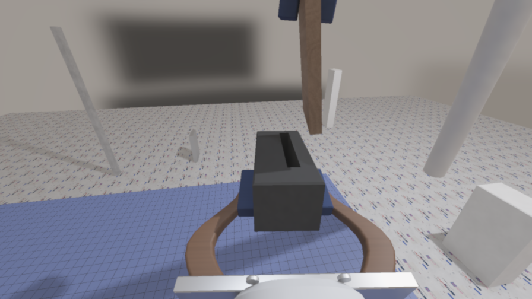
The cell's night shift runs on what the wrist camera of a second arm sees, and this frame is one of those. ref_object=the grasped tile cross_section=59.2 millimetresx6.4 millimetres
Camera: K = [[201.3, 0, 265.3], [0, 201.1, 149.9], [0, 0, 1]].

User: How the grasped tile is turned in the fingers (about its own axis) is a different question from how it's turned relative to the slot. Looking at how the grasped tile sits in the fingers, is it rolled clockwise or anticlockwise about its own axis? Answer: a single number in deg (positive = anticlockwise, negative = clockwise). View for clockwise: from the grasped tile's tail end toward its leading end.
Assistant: 9
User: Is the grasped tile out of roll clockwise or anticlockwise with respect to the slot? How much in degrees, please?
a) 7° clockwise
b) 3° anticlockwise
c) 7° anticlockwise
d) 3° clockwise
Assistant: a
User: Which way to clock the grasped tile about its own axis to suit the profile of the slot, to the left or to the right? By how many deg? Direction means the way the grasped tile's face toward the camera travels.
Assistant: 7° right
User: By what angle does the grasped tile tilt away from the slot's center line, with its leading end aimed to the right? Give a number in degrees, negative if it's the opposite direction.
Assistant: 6
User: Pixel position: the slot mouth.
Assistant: [287, 146]
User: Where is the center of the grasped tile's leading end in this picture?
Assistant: [310, 119]
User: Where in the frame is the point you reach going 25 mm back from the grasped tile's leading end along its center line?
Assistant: [309, 79]
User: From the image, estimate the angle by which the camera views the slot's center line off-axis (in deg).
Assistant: 67
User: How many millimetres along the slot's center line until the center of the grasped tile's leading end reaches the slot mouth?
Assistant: 20 mm
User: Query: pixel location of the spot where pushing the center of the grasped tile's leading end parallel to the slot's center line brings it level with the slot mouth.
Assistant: [308, 146]
